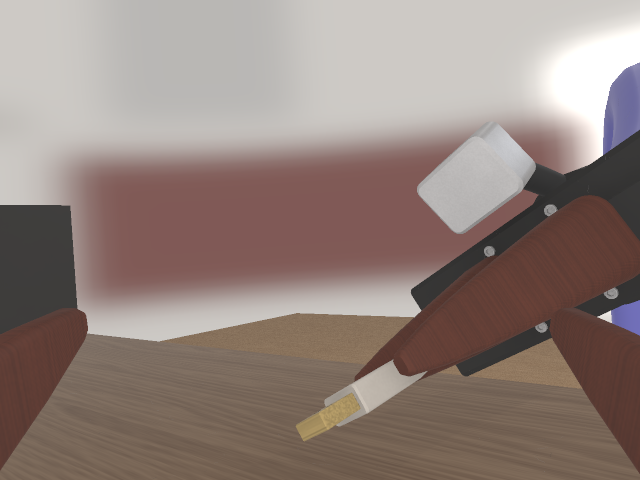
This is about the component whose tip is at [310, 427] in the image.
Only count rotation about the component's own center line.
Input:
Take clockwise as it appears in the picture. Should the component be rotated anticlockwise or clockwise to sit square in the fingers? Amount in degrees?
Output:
0°
